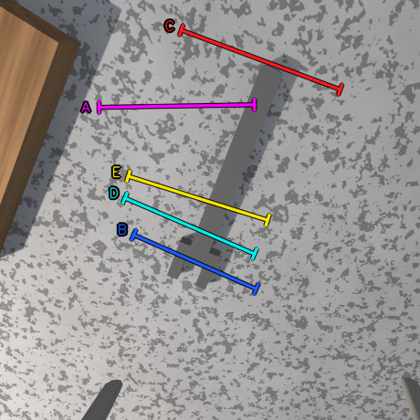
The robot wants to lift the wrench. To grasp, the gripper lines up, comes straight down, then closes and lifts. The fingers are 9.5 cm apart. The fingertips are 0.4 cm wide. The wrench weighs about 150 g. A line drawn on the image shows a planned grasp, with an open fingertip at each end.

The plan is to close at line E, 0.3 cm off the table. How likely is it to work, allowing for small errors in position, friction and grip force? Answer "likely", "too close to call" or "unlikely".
likely
